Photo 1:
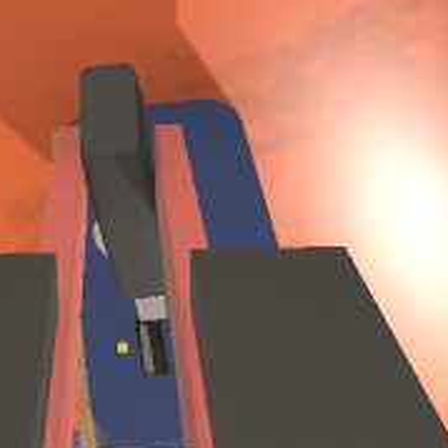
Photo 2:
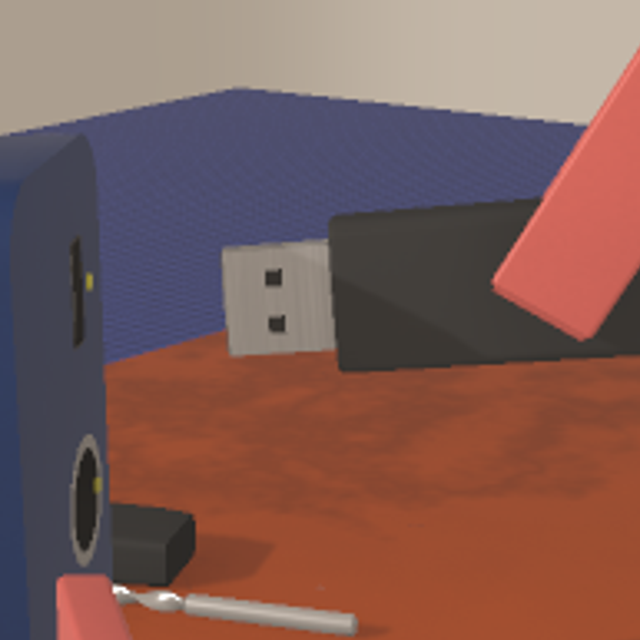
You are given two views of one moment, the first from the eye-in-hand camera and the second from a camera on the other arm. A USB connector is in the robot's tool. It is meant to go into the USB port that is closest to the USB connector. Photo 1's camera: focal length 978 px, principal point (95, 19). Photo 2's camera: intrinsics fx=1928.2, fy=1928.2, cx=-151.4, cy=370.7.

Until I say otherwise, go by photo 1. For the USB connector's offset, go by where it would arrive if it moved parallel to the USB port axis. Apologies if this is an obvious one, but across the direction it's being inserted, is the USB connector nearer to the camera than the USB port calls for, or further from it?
further

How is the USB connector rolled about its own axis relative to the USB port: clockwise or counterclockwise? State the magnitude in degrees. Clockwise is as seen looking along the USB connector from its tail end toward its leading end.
6° clockwise

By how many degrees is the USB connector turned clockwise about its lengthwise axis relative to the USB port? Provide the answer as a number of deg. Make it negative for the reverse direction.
+6

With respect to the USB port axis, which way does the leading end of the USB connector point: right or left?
Right

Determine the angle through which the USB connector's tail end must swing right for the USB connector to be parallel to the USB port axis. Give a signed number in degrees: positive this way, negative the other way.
+5

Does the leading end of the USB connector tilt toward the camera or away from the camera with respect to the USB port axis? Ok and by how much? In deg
4° away

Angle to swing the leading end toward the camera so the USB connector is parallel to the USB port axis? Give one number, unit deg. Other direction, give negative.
+4

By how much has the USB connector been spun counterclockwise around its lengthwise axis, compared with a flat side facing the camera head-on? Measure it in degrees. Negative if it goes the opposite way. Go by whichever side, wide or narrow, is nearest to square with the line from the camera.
-10

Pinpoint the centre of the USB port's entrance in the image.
(151, 344)

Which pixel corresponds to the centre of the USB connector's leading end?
(151, 288)

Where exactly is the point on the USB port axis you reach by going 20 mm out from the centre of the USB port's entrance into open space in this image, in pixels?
(147, 283)

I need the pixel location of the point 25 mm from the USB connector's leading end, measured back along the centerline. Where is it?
(132, 208)

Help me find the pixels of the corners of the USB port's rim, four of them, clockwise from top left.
(133, 316), (159, 313), (170, 374), (142, 378)

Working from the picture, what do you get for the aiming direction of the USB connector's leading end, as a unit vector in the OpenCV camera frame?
[0.16, 0.69, 0.71]

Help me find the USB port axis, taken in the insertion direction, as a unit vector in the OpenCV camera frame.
[0.07, 0.75, 0.66]

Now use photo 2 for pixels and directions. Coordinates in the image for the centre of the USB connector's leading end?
(225, 301)

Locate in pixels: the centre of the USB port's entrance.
(77, 293)

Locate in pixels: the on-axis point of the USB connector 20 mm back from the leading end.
(407, 288)

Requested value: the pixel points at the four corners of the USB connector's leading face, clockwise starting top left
(222, 247), (231, 349), (228, 357), (219, 252)

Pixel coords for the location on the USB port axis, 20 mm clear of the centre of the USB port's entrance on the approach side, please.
(249, 295)

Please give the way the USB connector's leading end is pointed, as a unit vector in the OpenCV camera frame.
[-0.96, 0.06, 0.27]

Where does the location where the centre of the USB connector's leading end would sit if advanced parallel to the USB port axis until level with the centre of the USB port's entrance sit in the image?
(75, 299)

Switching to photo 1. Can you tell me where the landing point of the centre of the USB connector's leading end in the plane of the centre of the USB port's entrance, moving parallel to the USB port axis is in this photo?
(155, 341)
